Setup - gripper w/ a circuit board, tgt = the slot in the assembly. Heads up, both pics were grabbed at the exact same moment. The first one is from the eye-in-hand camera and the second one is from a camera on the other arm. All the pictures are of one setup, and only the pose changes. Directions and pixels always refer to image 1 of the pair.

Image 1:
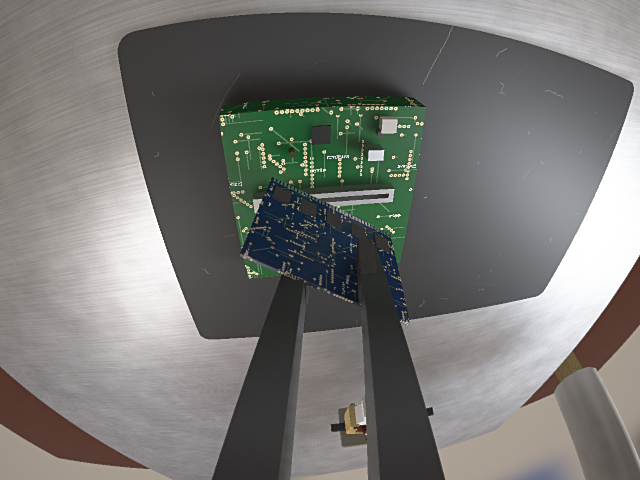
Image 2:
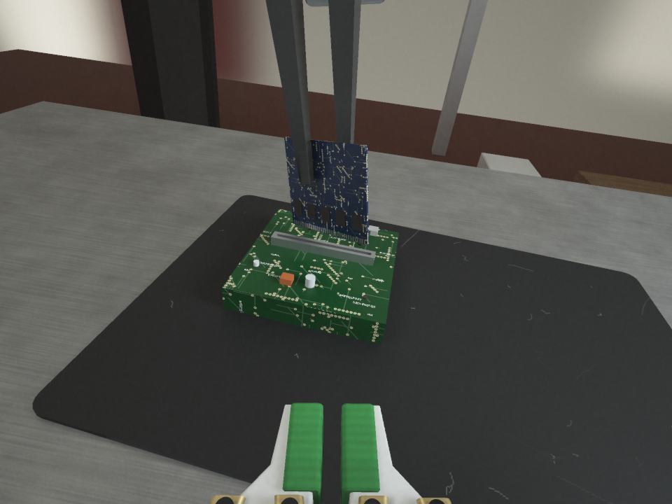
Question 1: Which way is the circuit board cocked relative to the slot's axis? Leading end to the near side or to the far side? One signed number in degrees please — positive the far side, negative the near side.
9
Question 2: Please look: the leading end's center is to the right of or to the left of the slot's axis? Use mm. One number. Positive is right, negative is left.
2.9
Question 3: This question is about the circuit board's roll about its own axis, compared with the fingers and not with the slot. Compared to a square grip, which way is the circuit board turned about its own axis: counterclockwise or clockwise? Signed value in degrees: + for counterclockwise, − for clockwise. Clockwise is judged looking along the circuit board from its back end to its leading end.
-28
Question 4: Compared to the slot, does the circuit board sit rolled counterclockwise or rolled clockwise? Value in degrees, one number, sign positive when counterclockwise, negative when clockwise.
-28
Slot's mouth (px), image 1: [325, 200]

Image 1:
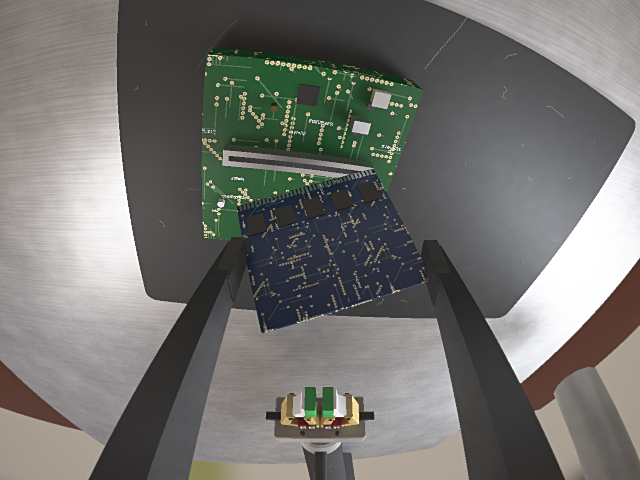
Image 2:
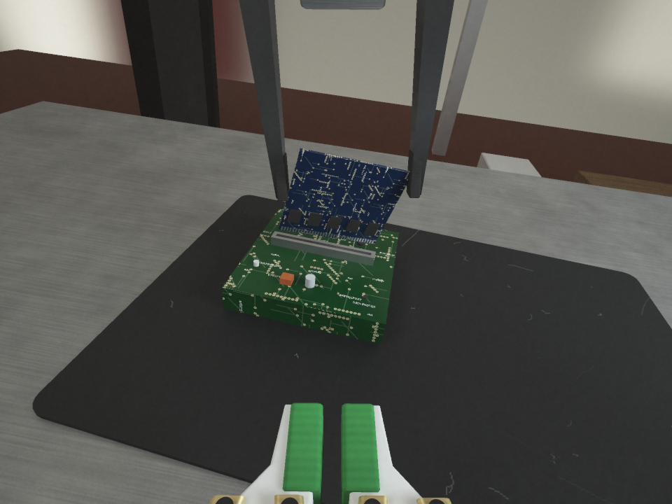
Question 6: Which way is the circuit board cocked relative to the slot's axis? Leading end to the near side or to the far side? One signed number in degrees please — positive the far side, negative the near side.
-13
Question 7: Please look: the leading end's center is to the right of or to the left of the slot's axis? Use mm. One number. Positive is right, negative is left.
2.4
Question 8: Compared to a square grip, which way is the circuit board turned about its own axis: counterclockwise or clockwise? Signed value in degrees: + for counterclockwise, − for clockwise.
4
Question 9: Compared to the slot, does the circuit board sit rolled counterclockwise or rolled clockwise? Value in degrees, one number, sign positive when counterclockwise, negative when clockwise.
19
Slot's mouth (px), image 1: [299, 165]

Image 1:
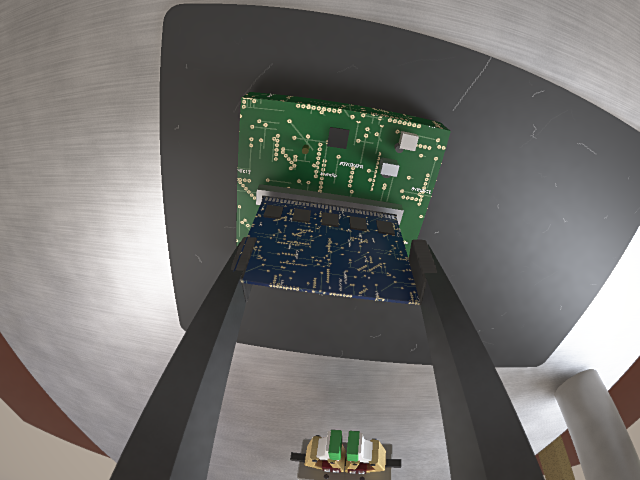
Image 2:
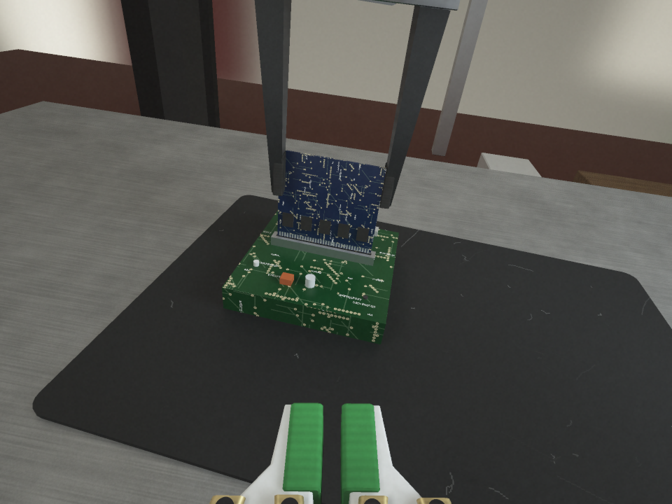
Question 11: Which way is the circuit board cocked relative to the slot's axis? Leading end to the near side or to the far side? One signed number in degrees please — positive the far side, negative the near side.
0
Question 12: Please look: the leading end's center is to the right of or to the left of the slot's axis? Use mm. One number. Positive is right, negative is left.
0.2
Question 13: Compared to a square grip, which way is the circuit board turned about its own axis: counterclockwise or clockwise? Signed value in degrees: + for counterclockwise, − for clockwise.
-8
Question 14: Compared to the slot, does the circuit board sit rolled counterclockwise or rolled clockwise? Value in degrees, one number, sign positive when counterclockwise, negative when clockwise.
0
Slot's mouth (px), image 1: [330, 207]

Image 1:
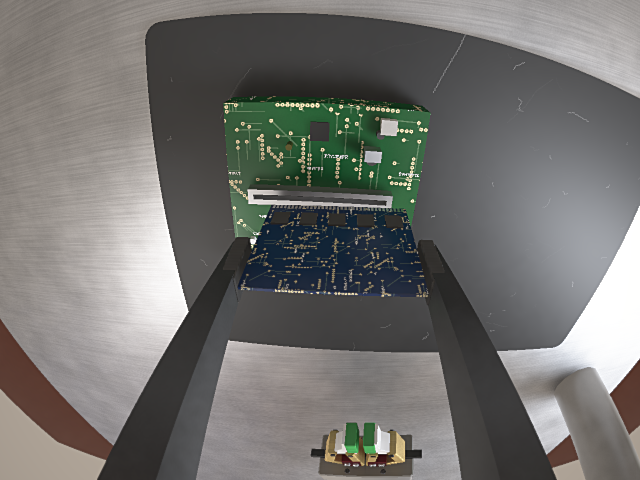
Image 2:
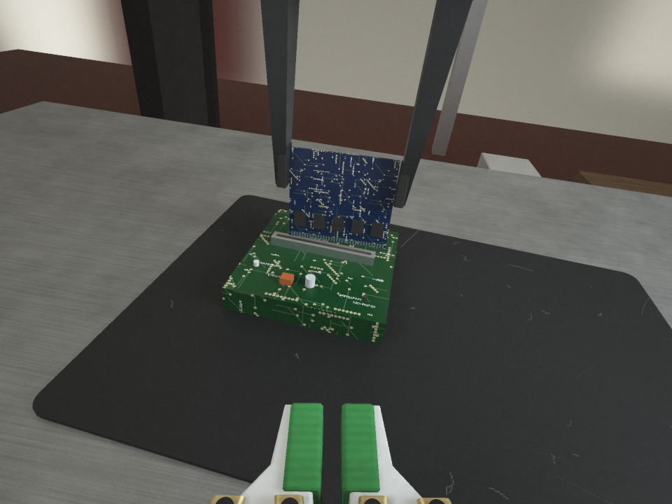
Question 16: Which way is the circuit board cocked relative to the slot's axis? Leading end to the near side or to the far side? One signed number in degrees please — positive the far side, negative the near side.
0
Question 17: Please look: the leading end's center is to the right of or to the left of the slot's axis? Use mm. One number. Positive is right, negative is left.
10.2
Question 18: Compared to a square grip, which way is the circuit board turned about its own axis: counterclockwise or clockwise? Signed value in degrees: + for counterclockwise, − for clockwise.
0
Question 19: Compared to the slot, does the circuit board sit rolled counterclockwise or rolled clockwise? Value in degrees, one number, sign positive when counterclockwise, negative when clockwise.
2
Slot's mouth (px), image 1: [319, 199]
